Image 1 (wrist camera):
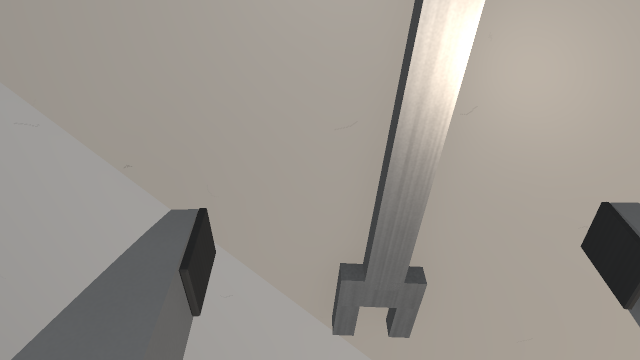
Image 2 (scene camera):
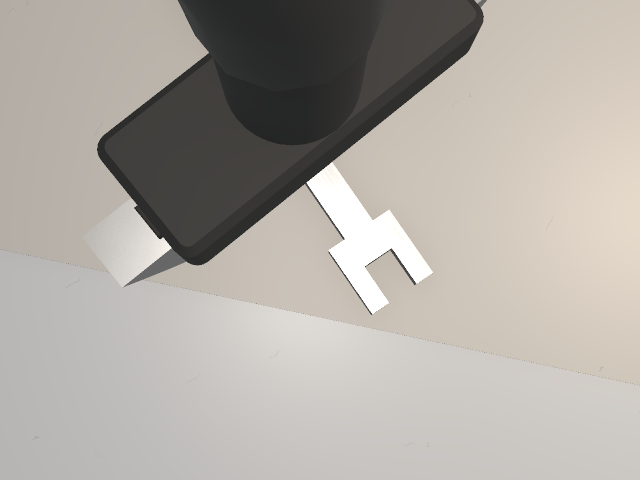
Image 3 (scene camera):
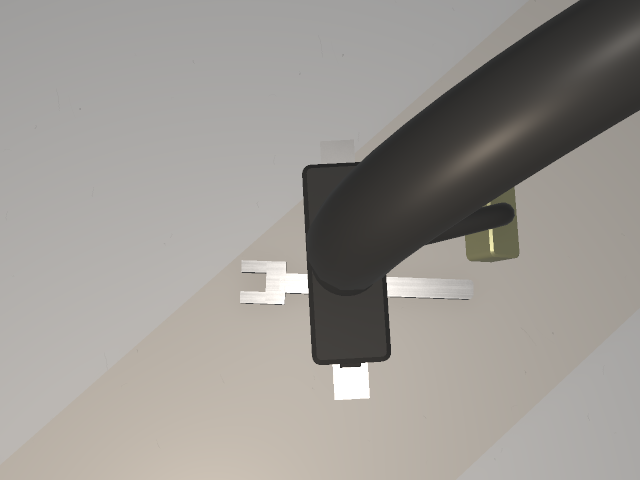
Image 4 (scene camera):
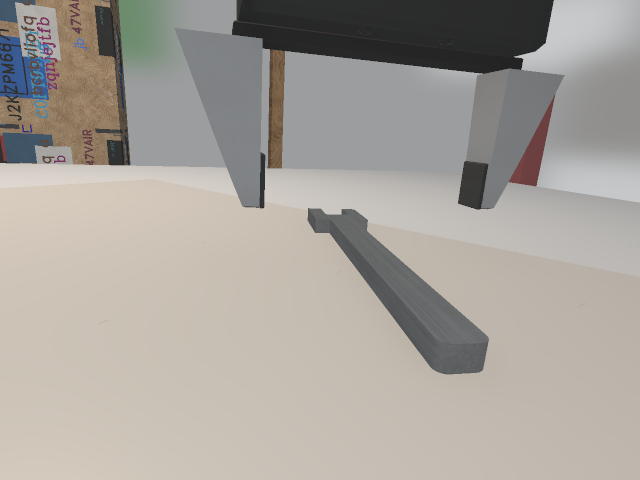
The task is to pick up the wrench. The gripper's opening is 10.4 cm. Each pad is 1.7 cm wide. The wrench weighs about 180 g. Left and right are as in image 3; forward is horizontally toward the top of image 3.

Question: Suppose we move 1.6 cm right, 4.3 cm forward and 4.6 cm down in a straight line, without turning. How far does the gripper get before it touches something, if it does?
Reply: About 3.4 cm
